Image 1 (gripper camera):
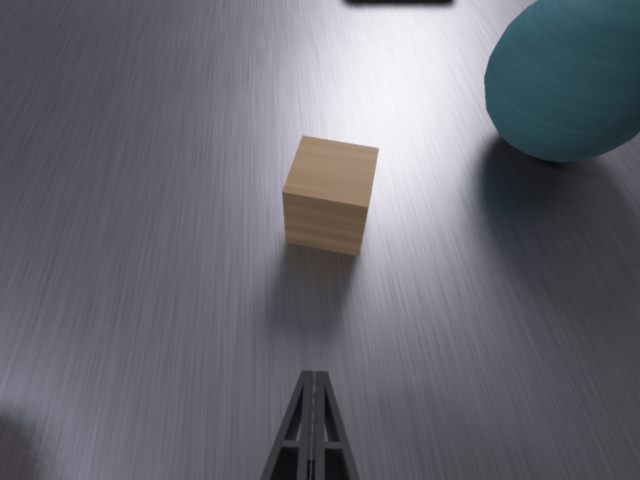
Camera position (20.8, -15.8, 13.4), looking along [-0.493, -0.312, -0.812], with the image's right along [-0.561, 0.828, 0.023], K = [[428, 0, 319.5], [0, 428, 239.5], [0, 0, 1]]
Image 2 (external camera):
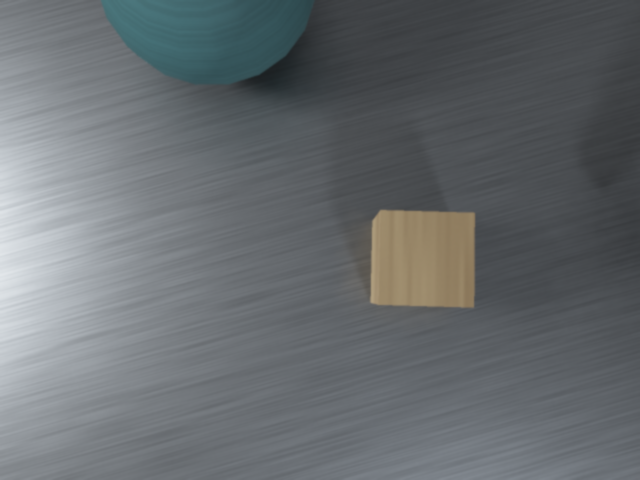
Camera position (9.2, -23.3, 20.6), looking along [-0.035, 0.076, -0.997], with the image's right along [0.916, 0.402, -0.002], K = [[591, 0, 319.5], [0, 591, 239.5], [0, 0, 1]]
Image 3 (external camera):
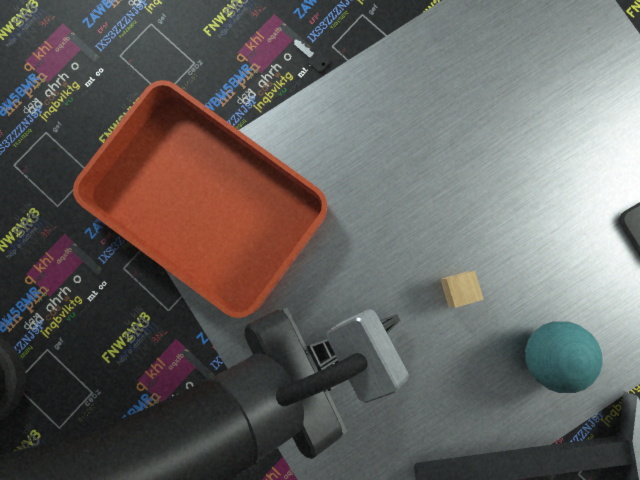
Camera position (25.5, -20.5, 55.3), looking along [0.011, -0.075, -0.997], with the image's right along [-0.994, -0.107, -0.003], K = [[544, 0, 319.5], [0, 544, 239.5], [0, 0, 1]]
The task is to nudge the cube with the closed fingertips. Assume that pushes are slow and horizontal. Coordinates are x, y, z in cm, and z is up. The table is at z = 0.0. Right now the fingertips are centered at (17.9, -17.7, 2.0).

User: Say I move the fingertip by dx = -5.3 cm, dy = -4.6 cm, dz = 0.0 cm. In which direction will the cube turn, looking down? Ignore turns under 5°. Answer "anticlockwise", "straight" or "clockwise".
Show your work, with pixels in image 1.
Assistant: The push goes from (314, 385) to (293, 187).
In image 1, it goes mostly up.
The center of mass is at (331, 196). Projected to the push's height, it's at (331, 186).
The push's line passes left of the center of mass.
Pushing up, left of the center of mass, turns it clockwise.
Answer: clockwise

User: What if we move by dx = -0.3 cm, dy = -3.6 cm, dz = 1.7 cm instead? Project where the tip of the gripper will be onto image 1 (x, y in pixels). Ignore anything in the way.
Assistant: (206, 278)

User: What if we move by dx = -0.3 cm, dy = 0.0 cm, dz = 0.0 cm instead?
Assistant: (321, 374)

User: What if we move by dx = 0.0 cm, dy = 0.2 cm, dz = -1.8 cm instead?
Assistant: (317, 406)

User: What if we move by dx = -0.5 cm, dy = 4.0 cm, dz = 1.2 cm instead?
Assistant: (477, 453)

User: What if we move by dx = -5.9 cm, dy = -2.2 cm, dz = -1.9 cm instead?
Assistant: (354, 238)
